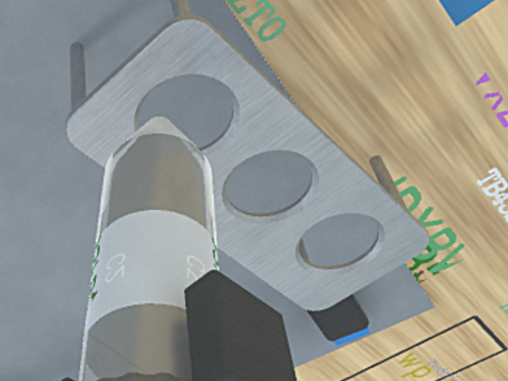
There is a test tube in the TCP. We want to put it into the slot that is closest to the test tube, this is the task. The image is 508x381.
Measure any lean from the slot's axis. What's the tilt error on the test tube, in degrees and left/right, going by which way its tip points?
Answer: 6° right

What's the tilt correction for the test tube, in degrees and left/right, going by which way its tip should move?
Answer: 6° left

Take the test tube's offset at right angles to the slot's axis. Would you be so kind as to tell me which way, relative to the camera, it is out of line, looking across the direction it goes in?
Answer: Toward the camera

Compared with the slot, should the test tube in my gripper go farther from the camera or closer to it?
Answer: It should go farther from the camera.

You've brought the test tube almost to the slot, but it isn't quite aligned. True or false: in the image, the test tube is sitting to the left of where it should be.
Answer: True

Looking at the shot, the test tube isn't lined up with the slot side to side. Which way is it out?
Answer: Left

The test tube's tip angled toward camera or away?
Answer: away

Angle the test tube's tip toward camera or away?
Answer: toward

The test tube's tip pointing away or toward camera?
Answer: away
